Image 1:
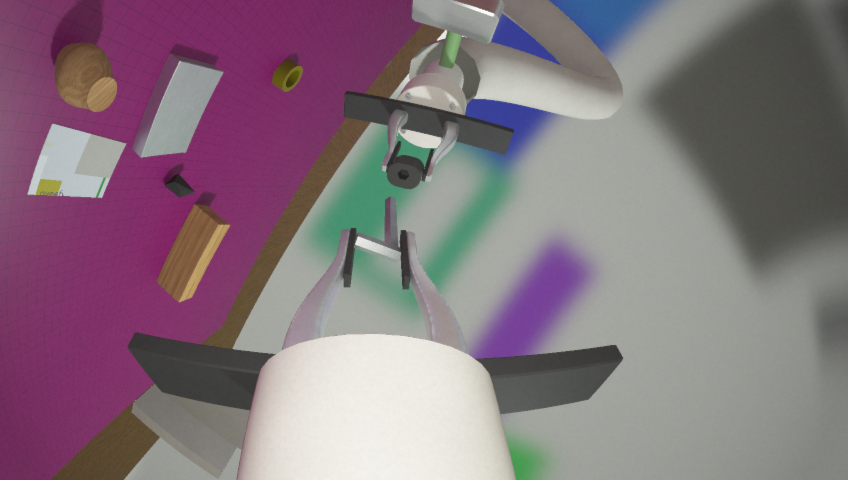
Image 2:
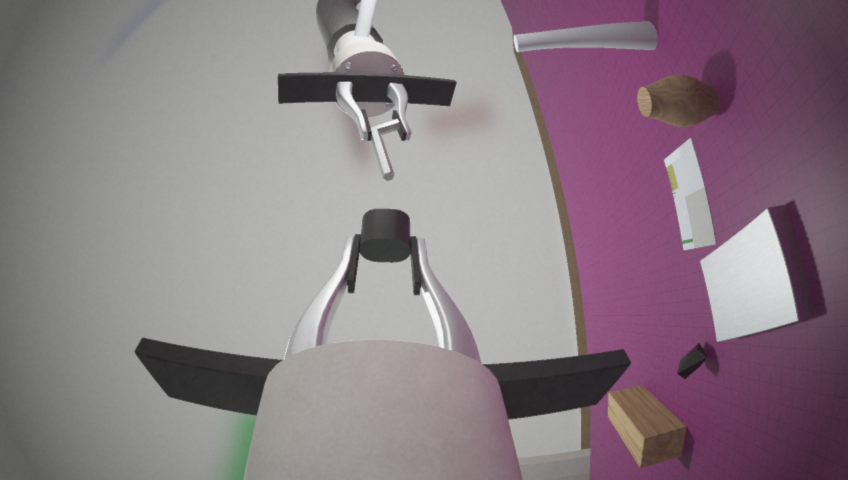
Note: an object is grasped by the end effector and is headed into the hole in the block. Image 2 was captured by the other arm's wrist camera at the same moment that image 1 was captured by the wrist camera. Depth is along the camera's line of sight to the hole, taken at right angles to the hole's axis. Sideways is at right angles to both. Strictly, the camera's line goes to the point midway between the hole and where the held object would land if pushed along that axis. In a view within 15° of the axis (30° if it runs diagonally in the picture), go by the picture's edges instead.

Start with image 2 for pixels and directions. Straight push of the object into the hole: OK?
No. Swing the object's rear end 13.1 degrees right, pivoting on its tip. Turn it 16.1 degrees counterclockwise, as seen from its rear end. Shift the object 3 mm toward the camera. Then slide it straight in.
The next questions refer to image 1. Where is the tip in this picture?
(390, 201)
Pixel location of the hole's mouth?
(403, 174)
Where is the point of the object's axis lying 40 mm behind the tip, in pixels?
(391, 248)
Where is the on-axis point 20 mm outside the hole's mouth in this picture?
(396, 187)
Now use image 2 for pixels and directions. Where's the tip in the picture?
(388, 177)
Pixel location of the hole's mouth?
(386, 219)
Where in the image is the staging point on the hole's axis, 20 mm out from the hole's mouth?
(388, 187)
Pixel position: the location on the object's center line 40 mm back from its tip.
(375, 134)
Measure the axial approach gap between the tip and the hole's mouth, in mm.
31 mm
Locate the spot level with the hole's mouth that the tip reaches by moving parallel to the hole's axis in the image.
(386, 224)
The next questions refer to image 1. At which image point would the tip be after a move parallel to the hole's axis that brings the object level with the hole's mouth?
(402, 179)
